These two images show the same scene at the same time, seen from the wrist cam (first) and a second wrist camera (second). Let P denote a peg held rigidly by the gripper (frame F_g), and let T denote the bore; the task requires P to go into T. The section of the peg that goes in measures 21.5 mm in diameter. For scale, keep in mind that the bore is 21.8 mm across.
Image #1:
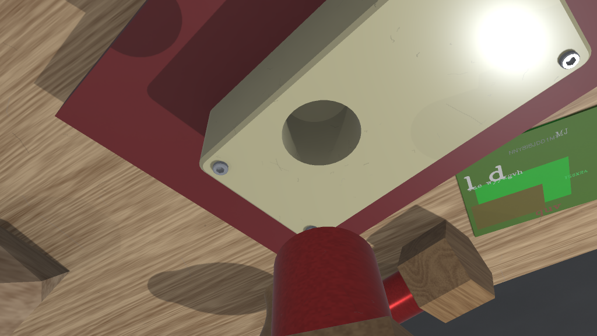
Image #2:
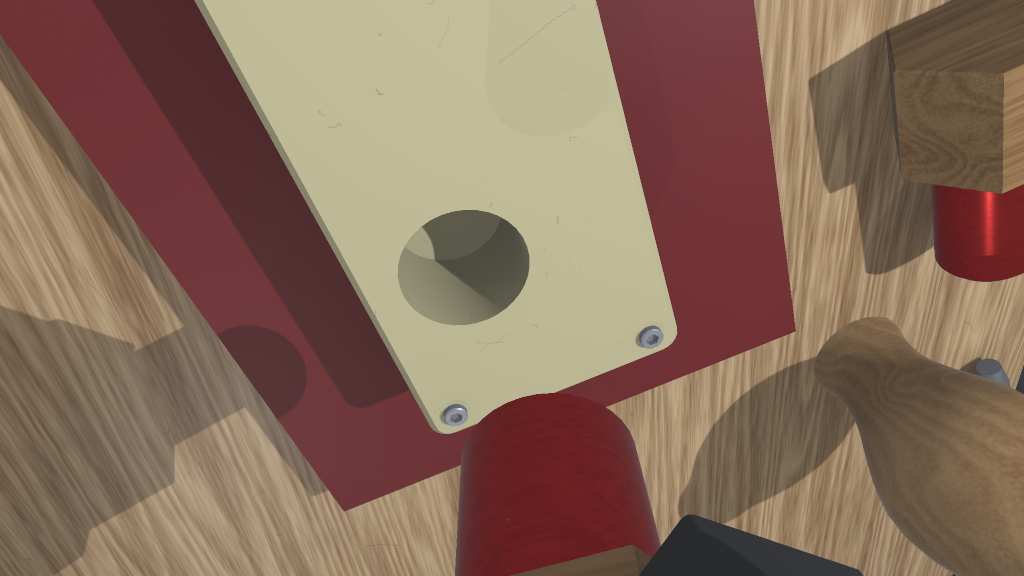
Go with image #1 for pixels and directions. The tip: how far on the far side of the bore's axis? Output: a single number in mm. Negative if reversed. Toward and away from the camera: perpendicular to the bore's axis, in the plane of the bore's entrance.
5.5
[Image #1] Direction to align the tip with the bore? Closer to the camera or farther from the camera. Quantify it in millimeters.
5.5 mm closer
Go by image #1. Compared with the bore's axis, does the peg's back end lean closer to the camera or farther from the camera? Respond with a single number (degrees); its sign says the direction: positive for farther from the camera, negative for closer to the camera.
-11
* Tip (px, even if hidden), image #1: (324, 262)
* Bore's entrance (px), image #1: (321, 134)
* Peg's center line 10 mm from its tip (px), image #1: (328, 296)
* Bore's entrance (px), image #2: (464, 270)
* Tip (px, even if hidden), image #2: (548, 453)
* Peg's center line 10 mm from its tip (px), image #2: (553, 512)
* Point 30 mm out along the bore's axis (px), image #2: (500, 385)
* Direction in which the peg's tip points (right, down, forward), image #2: [-0.02, -0.47, 0.88]
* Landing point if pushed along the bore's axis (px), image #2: (490, 290)
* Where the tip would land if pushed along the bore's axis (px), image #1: (312, 151)
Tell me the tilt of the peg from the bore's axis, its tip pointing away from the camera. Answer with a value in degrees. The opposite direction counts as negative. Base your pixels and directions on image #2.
7
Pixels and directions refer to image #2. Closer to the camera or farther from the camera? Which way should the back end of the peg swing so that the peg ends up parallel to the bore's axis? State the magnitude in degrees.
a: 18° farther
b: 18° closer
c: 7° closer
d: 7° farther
d
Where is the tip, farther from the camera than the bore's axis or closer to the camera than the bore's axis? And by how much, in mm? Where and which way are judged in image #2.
5.5 mm farther
